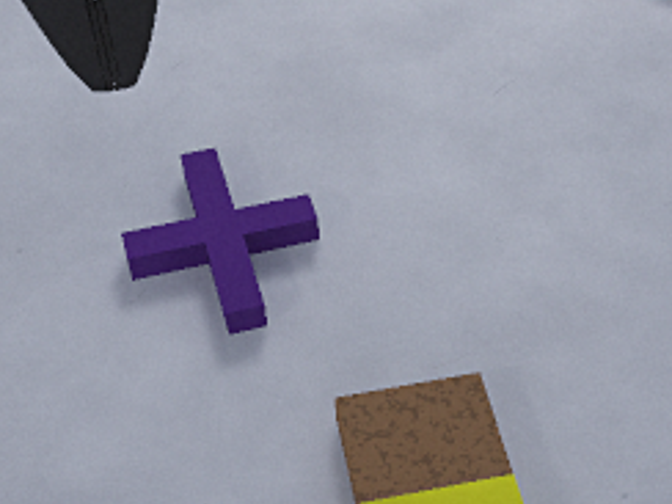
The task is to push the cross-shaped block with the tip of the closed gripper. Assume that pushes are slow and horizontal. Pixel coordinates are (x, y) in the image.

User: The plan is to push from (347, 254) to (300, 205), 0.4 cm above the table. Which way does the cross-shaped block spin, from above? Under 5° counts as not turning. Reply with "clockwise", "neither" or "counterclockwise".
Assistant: counterclockwise
